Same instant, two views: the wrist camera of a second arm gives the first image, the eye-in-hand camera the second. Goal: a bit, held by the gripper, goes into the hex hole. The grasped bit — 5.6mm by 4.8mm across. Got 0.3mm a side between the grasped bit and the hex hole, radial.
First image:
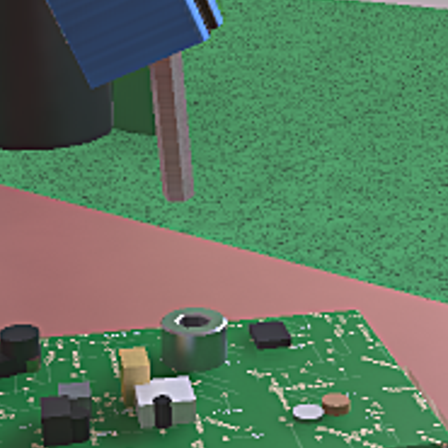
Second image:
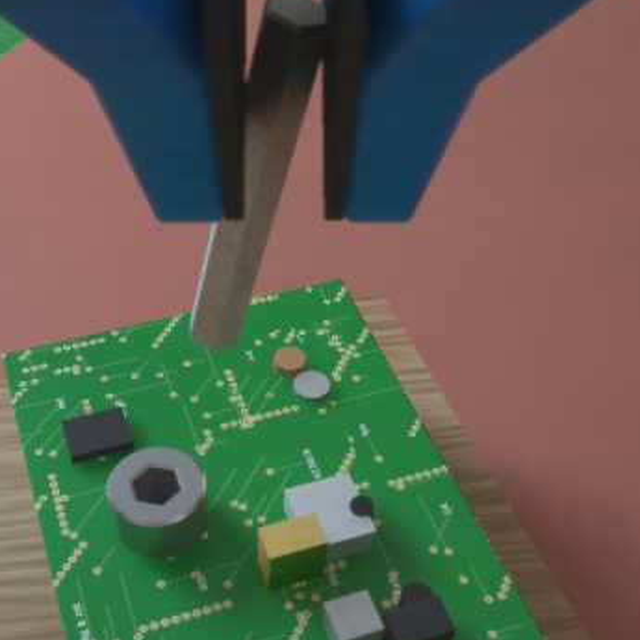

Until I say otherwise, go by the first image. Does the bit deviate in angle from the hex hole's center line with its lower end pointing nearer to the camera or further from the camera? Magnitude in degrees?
12° further
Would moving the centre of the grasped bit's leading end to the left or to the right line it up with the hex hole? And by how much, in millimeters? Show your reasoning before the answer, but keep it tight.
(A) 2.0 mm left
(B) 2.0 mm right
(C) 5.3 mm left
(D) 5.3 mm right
Lower end at [178, 196], hex hole at [193, 319]
Gap along the axis ≈ 26.8 mm
Pushed straight in, it lands at [182, 338]
Its miss has a component of 11.0 px to the left
Scale that way ≈ 5.47 px/mm
Offset = 11.0 / 5.47 = 2.0 mm
Answer: B
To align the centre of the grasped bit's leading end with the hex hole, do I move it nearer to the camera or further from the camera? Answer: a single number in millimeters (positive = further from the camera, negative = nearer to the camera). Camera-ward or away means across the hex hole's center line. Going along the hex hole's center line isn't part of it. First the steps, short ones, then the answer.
The first image: lower end at [178, 196], hex hole at [193, 319]
The second image: lower end at [213, 333], hex hole at [156, 483]
Let g be the gap along the axis, d the offset away from the first image's camera, and s the offset to the right in the first image
s ≈ -2.0 mm
In the first image it looks 21.2 mm out along the axis: 0.91 g + 0.41 d = 21.2
In the second image it looks 7.9 mm across the axis (right is positive): -1.0 d + 0.01 s = 7.9
Solving: g = 26.9 mm, d = -7.9 mm
Answer: 7.9
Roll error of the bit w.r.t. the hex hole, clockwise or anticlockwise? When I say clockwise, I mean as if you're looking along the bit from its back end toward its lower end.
Clockwise
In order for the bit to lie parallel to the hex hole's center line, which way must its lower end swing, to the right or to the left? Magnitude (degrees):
3° left
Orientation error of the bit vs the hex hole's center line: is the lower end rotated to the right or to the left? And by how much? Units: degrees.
3° right
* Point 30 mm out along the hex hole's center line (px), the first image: [189, 165]
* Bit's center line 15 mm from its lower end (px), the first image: [171, 118]
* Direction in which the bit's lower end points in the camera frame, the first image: [0.08, 0.86, 0.51]
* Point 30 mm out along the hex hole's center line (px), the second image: [130, 306]
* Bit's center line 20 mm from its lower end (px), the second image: [255, 175]
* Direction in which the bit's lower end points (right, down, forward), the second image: [-0.24, 0.58, 0.78]
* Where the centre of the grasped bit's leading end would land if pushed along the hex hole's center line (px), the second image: [221, 487]
